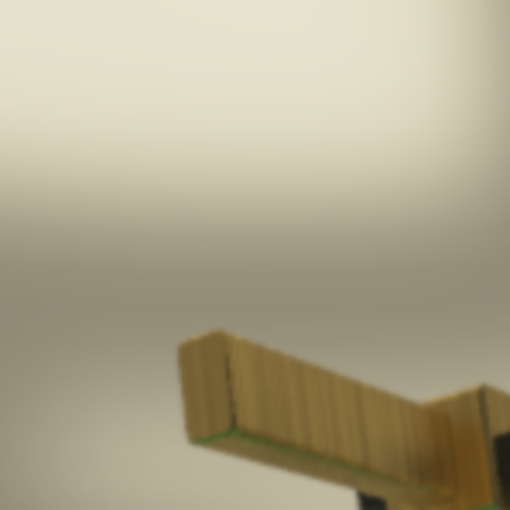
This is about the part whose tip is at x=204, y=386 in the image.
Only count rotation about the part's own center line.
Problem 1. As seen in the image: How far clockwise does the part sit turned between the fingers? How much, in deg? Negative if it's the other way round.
1
